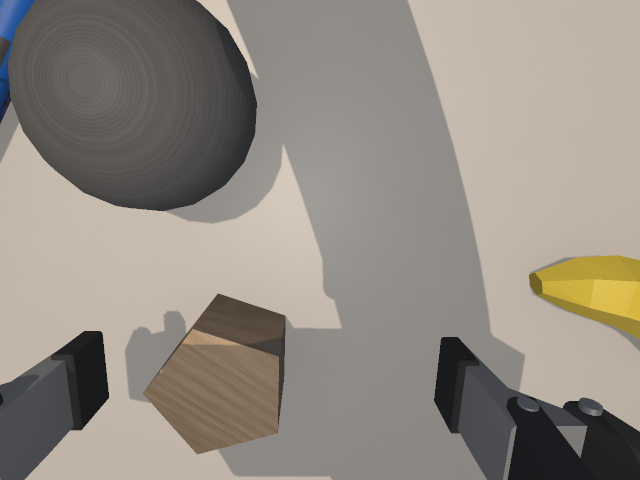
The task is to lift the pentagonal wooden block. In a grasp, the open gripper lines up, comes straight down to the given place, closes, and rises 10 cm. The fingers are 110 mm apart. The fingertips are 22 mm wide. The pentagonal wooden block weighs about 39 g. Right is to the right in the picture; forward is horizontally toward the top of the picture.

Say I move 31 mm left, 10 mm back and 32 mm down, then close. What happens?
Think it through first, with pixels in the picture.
Open fingertips: (76, 345) and (337, 349)
Their height above the table: 15 mm
Way in: clear.
The fingers overlap it by 21 mm from their tips.
Width at the pads: 50 mm
Once gripped, the pads press on it head-on.
Weight: about 39 g
Center of mass: (228, 367), 8 mm horizontally from the middle of where it's gripped
The pads can hold that.
Answer: It's held firmly, and lifts cleanly.
